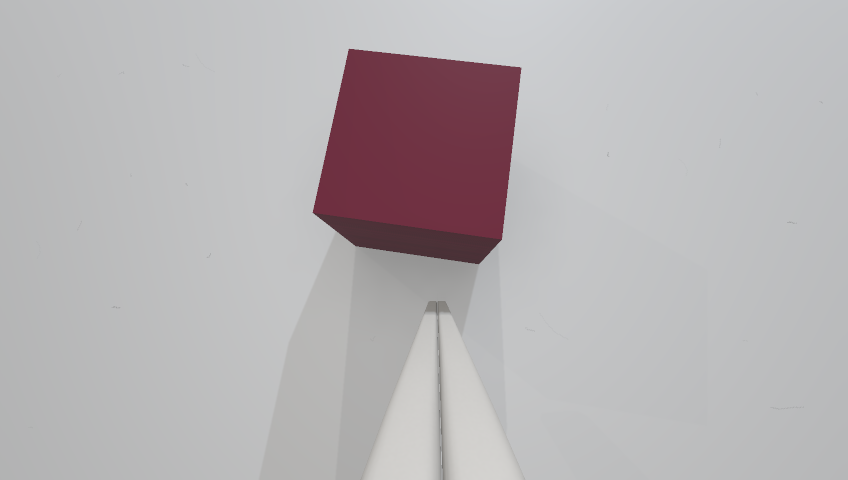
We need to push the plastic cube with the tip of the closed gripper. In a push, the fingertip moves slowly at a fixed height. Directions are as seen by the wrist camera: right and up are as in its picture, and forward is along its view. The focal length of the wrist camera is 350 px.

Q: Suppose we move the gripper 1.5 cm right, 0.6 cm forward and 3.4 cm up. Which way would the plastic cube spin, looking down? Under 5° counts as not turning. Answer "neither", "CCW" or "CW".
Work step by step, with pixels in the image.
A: The push goes from (437, 315) to (481, 212).
In the image, it goes mostly up.
The center of mass is at (423, 172). Projected to the push's height, it's at (423, 167).
The push's line passes right of the center of mass.
Pushing up, right of the center of mass, turns it counterclockwise.
Answer: CCW

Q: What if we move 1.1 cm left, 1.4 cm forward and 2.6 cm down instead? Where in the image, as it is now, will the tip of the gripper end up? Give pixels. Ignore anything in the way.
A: (405, 380)

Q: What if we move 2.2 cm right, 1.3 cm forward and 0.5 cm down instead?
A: (496, 322)
